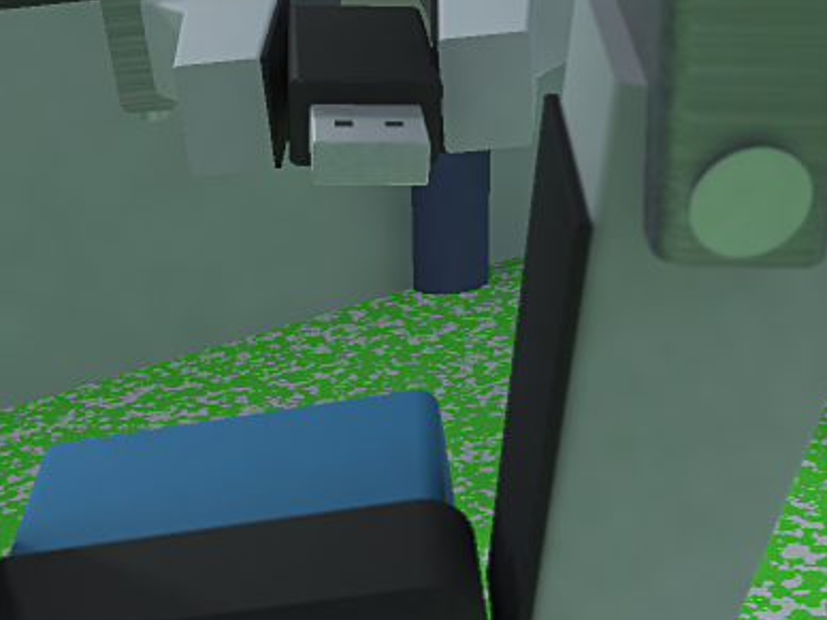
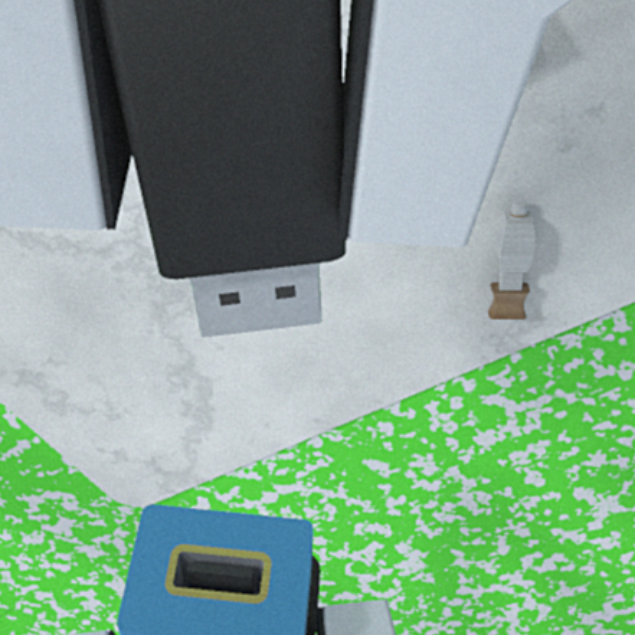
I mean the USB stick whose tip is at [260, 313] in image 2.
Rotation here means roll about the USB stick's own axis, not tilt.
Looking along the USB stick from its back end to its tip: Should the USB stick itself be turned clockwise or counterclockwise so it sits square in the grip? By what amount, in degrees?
clockwise, 8°

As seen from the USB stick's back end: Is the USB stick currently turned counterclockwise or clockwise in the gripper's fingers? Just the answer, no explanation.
counterclockwise

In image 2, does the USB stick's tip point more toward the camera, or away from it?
away

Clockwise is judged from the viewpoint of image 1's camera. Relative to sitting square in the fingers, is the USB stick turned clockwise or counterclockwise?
clockwise
